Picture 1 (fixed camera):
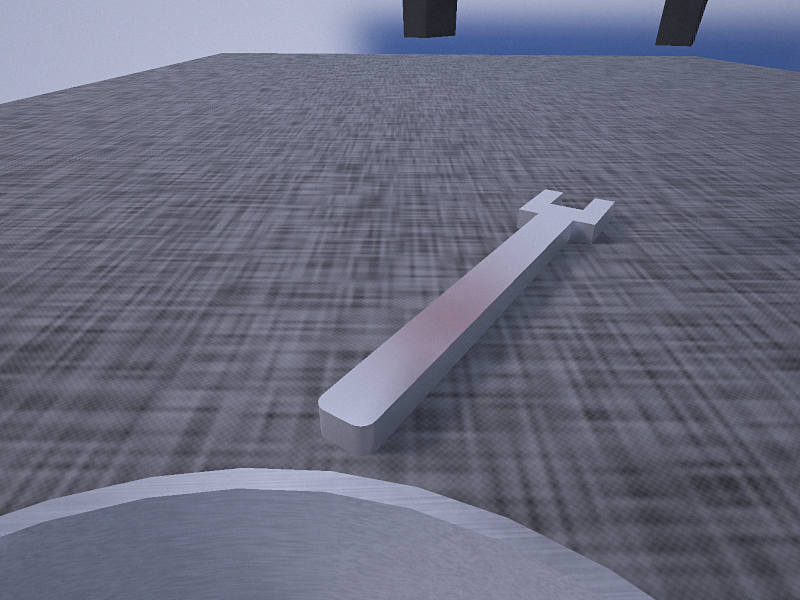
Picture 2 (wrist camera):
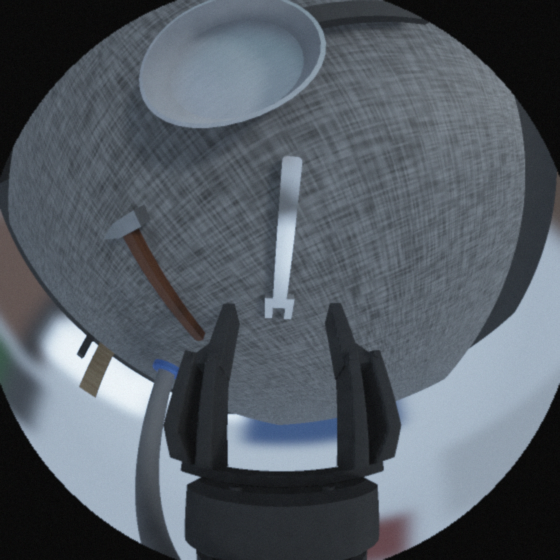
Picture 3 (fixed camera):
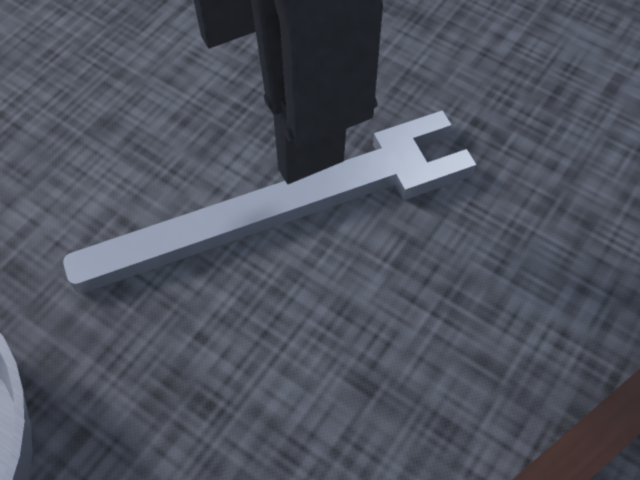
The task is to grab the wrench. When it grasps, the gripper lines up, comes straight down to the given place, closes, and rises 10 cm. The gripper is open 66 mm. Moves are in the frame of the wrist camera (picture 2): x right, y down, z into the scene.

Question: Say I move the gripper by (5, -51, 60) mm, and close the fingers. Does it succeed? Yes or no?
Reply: Yes

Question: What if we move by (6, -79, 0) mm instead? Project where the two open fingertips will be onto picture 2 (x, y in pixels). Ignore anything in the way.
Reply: (246, 209) and (332, 210)

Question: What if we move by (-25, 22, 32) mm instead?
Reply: (220, 330) and (290, 332)

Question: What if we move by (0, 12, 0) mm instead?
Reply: (238, 329) and (326, 329)

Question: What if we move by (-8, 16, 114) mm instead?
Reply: (250, 310) and (299, 310)
